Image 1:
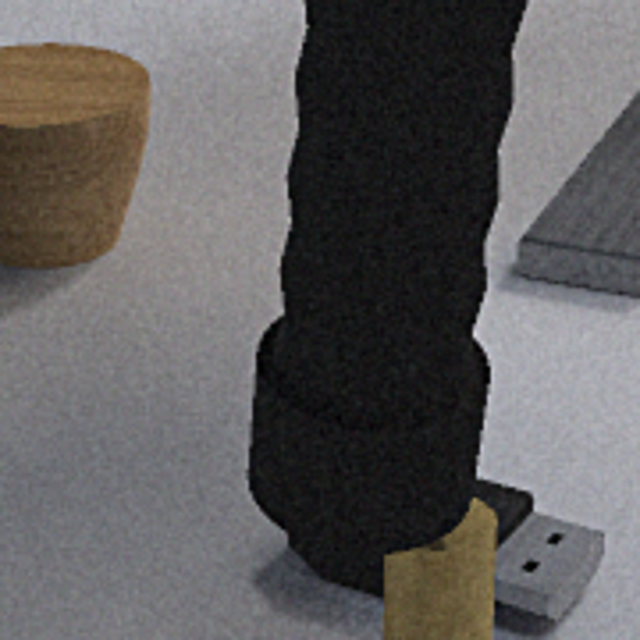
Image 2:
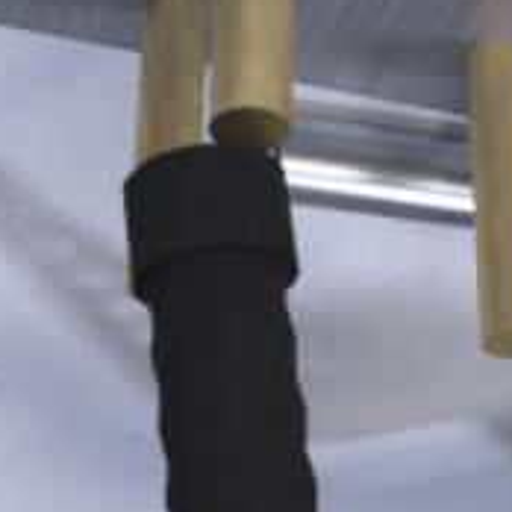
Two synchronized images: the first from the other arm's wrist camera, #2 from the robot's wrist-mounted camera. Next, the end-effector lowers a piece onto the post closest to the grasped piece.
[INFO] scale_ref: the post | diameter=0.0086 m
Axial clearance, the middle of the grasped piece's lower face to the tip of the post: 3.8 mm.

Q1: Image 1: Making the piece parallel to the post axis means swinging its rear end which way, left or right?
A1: Left
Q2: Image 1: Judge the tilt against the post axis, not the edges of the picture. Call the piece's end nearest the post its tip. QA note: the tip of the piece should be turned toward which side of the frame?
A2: Right
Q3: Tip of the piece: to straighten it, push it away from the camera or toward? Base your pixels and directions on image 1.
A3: Toward
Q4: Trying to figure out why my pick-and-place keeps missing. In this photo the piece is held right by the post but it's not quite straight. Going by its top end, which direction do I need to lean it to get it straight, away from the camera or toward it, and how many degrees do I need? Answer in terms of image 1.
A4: Away from the camera, 7°
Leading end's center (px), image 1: (360, 485)
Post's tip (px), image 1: (440, 520)
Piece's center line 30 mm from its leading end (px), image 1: (399, 133)
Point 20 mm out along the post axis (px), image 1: (446, 282)
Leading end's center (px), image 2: (204, 181)
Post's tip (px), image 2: (250, 130)
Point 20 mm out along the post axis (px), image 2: (245, 305)
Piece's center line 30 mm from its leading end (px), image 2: (237, 459)
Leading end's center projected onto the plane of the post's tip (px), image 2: (205, 151)
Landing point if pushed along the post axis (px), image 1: (359, 527)
